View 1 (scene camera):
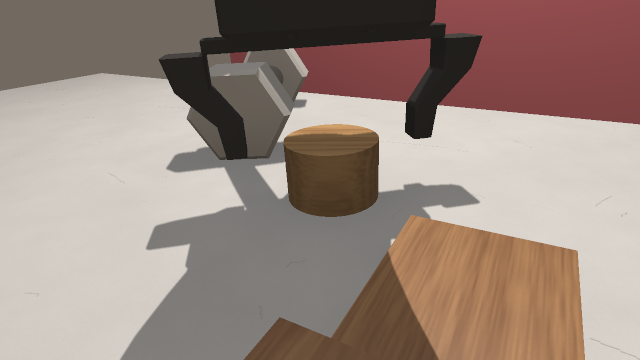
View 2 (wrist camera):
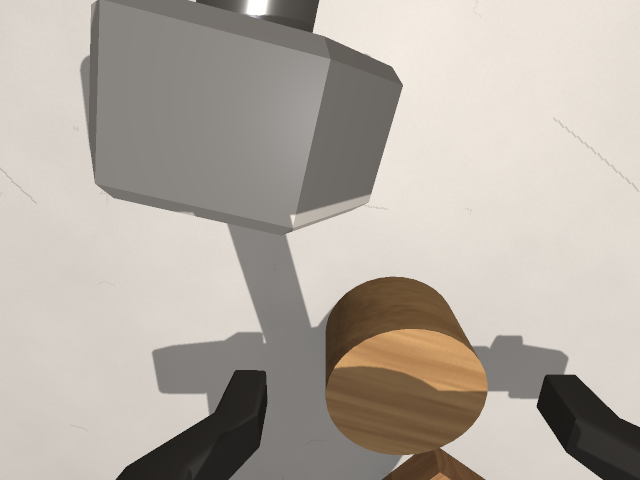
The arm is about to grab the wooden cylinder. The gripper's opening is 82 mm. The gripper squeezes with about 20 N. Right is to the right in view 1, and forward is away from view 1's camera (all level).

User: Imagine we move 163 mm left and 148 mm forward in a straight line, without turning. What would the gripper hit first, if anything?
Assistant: The dumbbell
